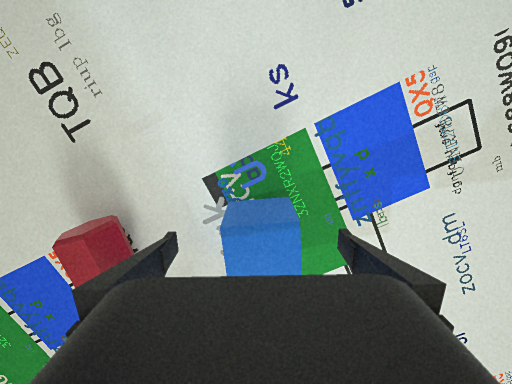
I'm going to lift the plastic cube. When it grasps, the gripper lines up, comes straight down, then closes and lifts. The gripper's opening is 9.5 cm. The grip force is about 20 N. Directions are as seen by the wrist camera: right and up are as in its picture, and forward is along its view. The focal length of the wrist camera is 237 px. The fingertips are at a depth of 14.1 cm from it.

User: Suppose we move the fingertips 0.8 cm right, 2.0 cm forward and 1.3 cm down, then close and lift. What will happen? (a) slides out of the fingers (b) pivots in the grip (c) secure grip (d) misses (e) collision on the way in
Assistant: c

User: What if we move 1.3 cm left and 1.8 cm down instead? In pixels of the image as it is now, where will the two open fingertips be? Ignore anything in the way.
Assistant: [156, 272] and [315, 269]

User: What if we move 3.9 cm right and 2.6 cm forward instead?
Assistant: [245, 233] and [379, 231]
